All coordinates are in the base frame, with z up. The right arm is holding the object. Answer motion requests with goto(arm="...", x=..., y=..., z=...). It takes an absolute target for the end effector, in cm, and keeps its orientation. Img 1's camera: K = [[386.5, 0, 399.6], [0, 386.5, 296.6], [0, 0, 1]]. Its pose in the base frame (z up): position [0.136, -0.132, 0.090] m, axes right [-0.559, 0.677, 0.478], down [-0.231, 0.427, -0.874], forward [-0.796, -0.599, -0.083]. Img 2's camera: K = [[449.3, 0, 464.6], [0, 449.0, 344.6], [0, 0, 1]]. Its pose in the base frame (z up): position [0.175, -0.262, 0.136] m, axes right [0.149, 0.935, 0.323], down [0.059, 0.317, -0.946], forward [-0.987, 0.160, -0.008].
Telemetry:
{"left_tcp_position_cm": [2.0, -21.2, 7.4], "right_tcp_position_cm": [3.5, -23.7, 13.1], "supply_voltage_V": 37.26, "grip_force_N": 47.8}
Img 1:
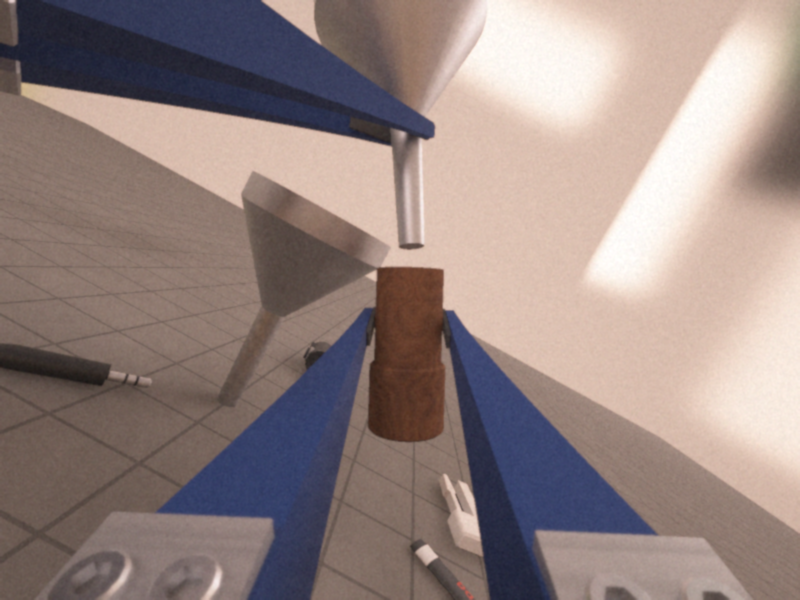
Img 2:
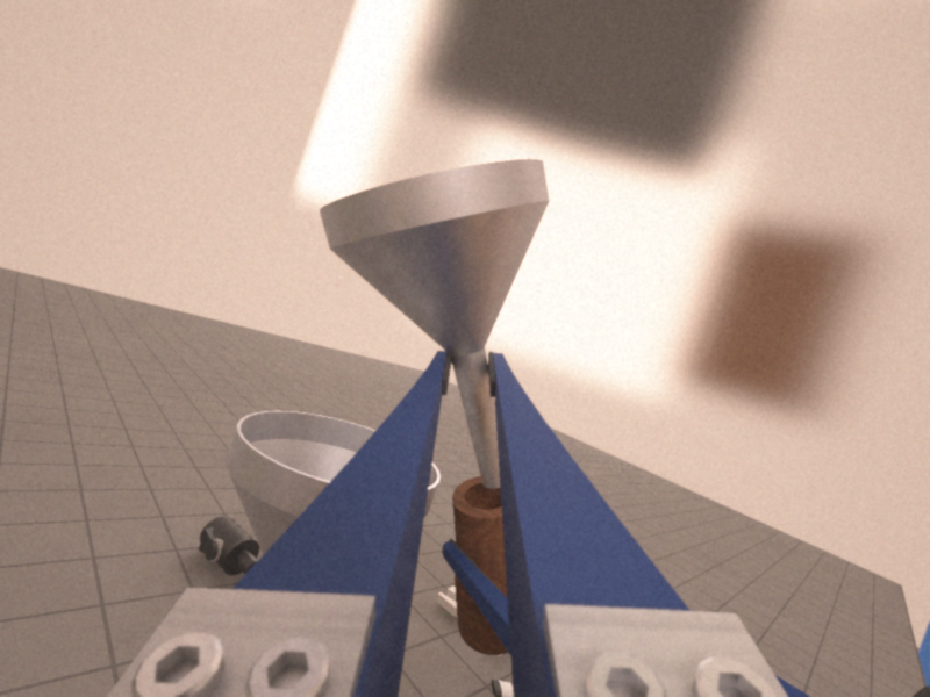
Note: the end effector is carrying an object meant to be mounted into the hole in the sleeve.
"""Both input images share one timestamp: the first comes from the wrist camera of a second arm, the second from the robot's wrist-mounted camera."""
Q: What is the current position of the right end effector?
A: [3.5, -23.7, 13.1]
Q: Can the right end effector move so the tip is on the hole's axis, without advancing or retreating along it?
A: goto(arm="right", x=3.2, y=-24.0, z=13.1)
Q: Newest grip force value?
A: 47.8 N
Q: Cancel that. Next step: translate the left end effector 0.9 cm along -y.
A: goto(arm="left", x=2.0, y=-22.1, z=7.4)
